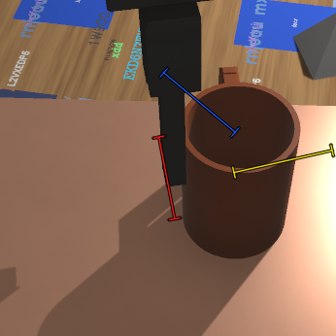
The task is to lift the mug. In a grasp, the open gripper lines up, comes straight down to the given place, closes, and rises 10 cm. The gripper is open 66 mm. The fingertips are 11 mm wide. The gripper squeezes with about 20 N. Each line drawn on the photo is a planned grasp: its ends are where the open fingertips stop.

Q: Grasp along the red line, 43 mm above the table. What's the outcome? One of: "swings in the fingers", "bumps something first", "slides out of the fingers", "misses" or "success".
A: misses
